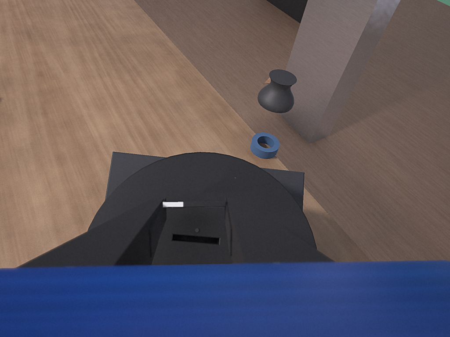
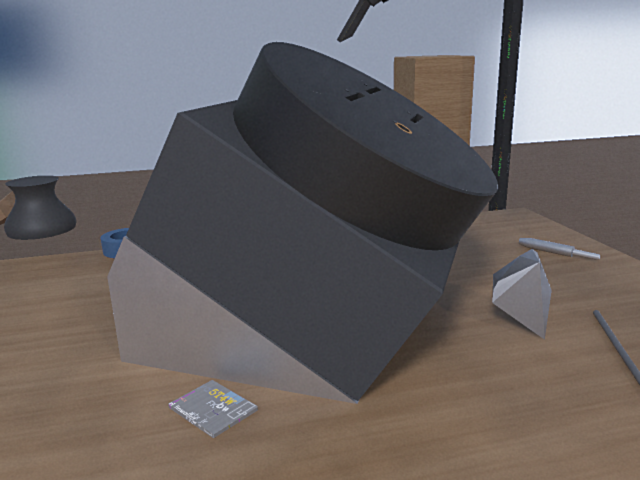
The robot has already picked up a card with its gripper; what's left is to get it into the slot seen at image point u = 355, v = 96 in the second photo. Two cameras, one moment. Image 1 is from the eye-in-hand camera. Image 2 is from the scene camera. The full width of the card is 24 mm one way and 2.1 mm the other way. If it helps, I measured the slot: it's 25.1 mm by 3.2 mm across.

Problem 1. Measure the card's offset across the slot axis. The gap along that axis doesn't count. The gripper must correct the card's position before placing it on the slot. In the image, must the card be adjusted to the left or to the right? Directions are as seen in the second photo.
To the right
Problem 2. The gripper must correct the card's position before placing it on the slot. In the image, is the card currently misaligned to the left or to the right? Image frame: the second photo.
To the left
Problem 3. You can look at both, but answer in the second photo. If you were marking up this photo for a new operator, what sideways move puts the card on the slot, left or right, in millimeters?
Right, 17 mm
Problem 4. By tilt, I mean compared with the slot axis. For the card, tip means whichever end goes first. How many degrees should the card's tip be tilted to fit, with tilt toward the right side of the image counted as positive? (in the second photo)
2°
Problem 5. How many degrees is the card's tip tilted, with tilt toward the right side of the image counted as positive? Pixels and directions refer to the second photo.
-2°
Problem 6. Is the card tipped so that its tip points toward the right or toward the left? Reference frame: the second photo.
Its tip points toward the left.
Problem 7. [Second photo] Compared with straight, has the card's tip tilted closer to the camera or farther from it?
Farther from the camera.
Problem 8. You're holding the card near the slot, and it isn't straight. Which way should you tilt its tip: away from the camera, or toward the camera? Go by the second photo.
toward
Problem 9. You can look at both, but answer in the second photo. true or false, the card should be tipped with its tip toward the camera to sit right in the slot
true
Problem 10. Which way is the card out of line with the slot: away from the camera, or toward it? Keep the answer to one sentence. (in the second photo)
It is out of line away from the camera.
